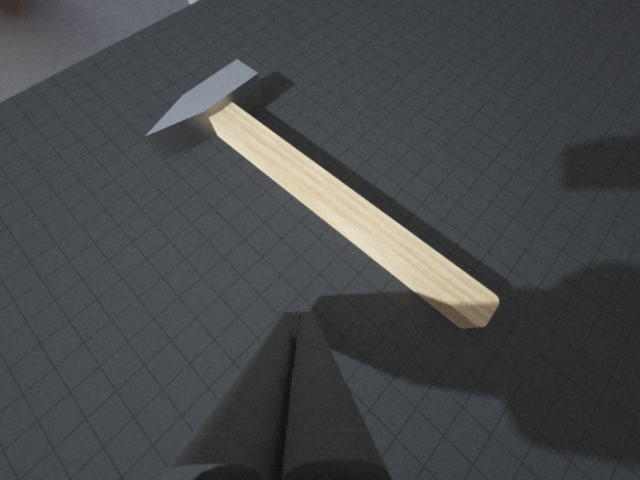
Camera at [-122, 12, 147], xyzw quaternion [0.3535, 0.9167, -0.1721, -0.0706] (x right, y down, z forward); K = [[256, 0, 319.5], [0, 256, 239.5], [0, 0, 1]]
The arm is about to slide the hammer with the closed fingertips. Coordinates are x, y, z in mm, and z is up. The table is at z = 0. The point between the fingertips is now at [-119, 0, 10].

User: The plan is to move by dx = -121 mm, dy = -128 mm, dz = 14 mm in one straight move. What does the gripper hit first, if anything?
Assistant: The hammer

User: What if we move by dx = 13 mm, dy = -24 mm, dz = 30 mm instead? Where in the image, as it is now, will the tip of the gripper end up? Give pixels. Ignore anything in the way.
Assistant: [230, 298]

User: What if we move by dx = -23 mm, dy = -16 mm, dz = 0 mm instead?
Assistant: [310, 272]
